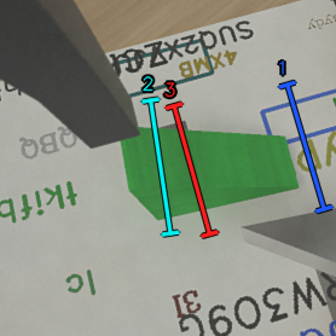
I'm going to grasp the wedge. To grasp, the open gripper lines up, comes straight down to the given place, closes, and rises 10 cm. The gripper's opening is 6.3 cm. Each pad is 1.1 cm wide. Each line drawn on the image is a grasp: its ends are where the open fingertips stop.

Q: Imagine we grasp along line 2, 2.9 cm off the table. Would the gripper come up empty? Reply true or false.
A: false
